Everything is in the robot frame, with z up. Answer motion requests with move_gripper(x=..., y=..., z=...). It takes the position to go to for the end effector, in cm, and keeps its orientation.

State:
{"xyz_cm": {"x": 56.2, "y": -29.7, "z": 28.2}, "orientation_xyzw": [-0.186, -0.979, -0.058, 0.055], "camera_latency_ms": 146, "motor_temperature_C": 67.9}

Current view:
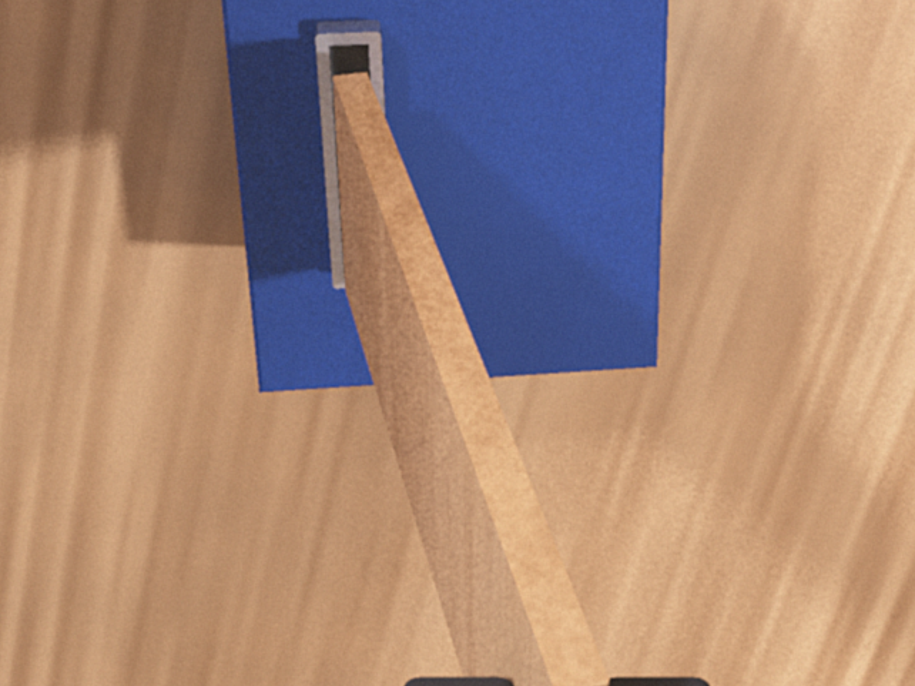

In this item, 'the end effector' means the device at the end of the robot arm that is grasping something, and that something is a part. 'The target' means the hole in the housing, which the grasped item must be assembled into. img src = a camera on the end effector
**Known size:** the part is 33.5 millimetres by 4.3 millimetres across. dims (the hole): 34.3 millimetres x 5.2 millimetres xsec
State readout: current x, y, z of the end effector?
{"x": 56.2, "y": -29.7, "z": 28.2}
